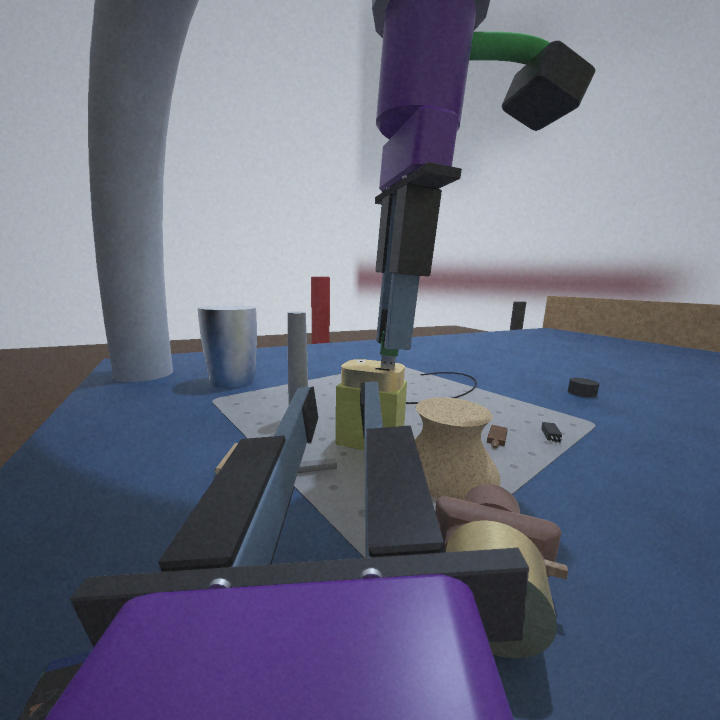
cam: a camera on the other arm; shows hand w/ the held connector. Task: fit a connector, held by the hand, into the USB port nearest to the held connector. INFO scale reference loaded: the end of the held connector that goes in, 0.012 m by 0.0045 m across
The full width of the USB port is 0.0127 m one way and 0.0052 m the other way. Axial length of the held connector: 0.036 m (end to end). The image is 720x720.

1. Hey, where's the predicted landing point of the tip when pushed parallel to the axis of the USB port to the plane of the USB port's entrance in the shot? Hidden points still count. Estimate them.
(387, 369)
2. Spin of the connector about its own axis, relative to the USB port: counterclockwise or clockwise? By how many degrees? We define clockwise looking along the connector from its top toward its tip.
Hard to tell from this view: somewhere between 10 degrees counterclockwise and 43 degrees counterclockwise. A closer look or another angle would help.
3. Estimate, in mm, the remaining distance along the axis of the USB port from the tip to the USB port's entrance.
0.5 mm
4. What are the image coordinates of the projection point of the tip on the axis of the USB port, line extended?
(382, 368)
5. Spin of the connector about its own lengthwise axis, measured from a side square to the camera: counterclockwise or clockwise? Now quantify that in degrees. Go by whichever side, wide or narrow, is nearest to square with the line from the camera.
Unclear from this view: somewhere between 17 degrees clockwise and 16 degrees counterclockwise. A closer look or another angle would help.
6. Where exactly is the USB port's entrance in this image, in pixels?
(382, 369)
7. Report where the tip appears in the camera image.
(387, 368)
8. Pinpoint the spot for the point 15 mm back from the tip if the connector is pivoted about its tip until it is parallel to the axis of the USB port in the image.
(388, 351)
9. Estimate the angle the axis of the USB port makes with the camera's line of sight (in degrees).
75 degrees
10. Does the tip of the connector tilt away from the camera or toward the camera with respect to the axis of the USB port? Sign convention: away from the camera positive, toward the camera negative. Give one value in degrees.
1
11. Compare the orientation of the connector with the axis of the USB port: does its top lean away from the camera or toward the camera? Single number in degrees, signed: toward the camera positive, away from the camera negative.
1
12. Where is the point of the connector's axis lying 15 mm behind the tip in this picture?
(389, 351)
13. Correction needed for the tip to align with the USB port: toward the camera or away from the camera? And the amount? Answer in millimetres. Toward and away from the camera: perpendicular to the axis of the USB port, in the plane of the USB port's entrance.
Hard to tell from this view: somewhere between 3.0 mm toward and 11.0 mm away. I'd look again from closer, or from another side.
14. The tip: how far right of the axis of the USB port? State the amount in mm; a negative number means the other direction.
4.2
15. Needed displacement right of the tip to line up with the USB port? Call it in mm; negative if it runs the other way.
-4.2
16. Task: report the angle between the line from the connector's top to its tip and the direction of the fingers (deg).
0 degrees
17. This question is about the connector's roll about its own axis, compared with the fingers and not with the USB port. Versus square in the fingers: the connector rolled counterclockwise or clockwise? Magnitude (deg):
Hard to tell from this view: probably between 41 degrees clockwise and 7 degrees clockwise. A closer look or another angle would help.
